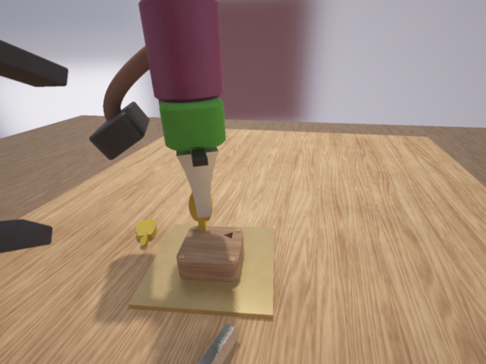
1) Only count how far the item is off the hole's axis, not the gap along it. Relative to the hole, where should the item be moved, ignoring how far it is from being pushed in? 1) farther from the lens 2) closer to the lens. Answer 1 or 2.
2

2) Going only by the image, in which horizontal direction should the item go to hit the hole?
Rightward
